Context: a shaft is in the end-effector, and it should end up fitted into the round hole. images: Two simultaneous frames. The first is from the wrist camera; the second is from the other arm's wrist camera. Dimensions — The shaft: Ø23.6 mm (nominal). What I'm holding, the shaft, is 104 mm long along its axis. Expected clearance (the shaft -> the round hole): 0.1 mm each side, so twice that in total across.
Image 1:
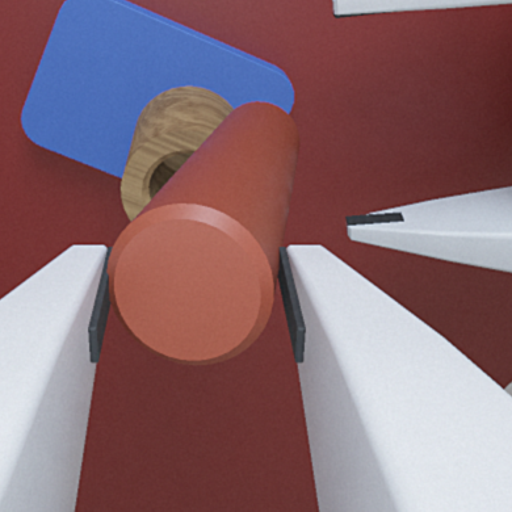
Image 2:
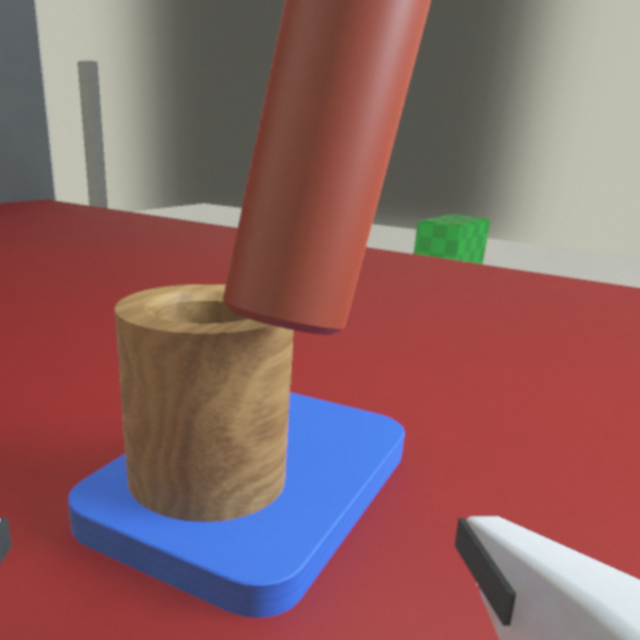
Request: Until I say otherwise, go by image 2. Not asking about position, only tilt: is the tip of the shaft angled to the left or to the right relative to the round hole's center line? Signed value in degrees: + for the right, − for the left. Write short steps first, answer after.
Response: Tip at [281, 321]
50 mm back along its center line: [349, 31]
If it were straight, that would be at [295, 10]
The difference has a component of 60.7 px to the right
At about 6.18 px/mm, that's 60.7 / 6.18 = 9.8 mm
Its rear end leans asin(9.8 / 50) = 11° that way, so its tip points to the left
Answer: -11
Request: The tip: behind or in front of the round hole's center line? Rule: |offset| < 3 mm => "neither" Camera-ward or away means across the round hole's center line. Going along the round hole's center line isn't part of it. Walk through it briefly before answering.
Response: Image 2: tip at [281, 321], round hole at [205, 305]
Image 1: tip at [259, 140], round hole at [186, 191]
Let g be the gap along the axis, d the offset away from image 2's camera, and s the offset to the right in image 2
s ≈ 15.8 mm
In image 2 it looks -3.0 mm out along the axis: 0.96 g + 0.27 d - 0.02 s = -3.0
In image 1 it looks 20.6 mm across the axis (right is positive): -0.99 d - 0.15 s = 20.6
Solving: g = 3.7 mm, d = -23.2 mm
Answer: In front
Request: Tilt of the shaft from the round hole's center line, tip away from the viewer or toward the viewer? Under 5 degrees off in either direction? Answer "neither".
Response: Toward
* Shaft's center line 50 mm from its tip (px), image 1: [237, 185]
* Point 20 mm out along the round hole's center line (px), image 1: [185, 224]
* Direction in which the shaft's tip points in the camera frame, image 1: [0.19, -0.16, 0.97]
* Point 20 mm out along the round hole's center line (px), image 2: [204, 214]
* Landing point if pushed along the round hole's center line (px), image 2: [280, 339]
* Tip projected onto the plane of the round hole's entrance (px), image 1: [258, 135]
